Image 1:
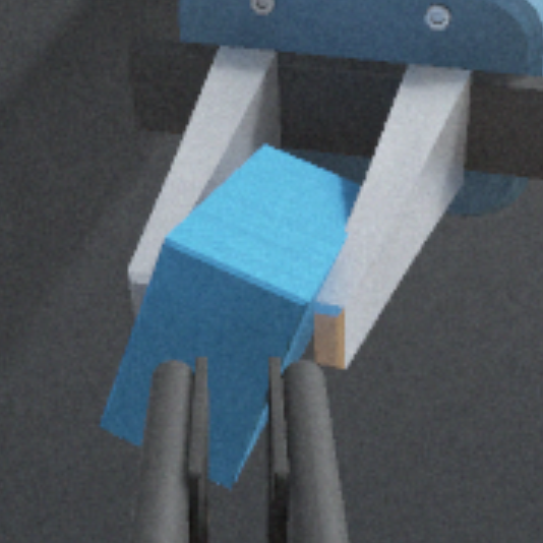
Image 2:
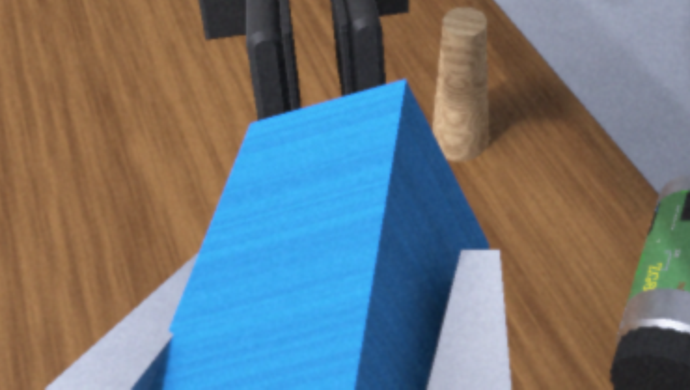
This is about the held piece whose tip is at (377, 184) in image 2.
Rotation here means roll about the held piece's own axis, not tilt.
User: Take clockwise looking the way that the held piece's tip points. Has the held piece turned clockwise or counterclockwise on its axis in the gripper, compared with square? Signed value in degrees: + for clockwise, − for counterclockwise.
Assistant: -17.4
